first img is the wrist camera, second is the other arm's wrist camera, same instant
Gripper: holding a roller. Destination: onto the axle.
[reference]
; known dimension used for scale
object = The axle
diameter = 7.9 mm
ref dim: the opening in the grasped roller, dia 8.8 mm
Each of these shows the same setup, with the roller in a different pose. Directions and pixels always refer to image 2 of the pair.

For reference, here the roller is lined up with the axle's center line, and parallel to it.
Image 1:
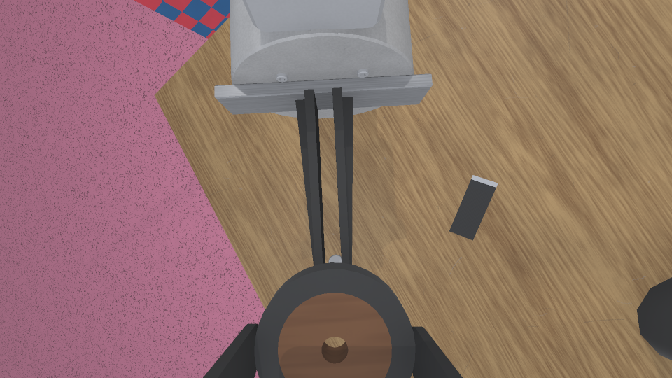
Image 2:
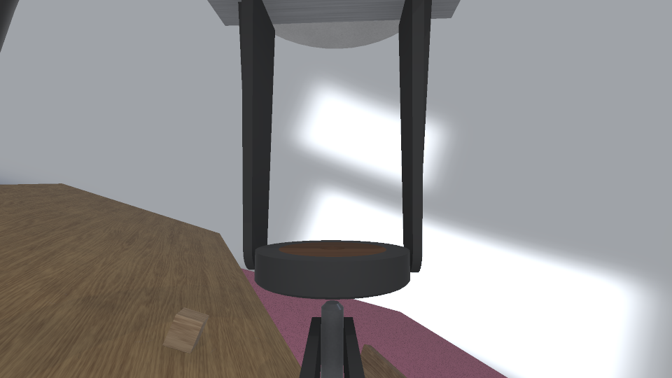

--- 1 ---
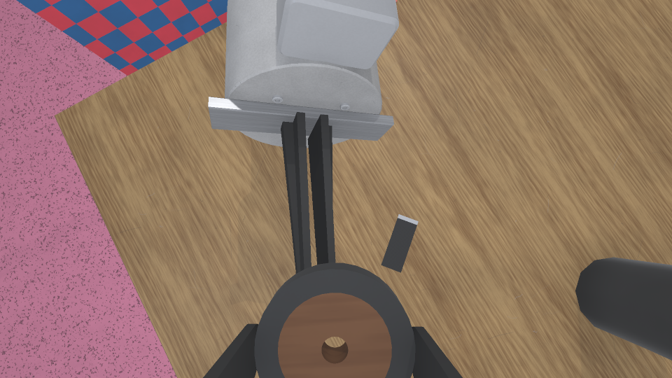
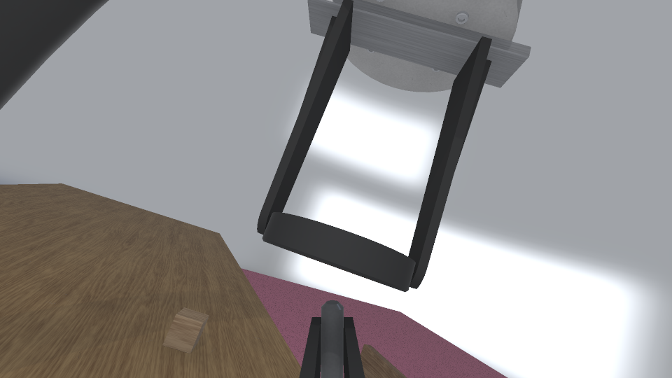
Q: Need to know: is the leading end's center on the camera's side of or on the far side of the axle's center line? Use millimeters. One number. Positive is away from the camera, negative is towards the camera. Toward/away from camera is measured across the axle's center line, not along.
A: 0.2
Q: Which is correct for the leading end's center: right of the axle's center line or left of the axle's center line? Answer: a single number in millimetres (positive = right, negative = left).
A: 0.1
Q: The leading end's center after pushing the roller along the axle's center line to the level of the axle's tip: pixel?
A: [332, 302]
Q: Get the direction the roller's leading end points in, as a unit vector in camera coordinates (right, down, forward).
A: [-0.33, 0.91, -0.25]
